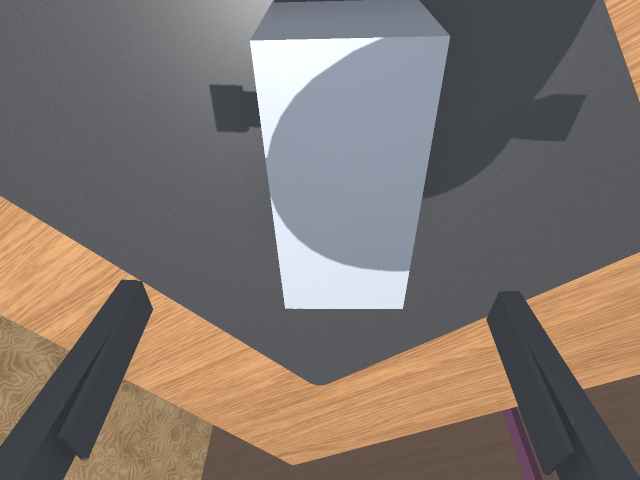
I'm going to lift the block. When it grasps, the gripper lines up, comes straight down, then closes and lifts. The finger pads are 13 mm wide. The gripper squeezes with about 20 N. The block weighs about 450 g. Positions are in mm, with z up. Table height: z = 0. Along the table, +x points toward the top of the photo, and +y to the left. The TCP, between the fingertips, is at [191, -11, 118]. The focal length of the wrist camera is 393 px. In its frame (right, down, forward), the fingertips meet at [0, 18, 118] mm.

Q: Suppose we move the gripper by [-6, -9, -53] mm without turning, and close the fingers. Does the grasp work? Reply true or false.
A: false

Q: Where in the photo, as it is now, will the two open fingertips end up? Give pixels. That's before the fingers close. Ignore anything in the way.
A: [219, 206] and [470, 213]

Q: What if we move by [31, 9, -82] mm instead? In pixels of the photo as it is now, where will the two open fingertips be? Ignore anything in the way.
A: [175, 91] and [429, 98]

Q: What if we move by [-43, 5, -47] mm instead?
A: [200, 279] and [424, 286]
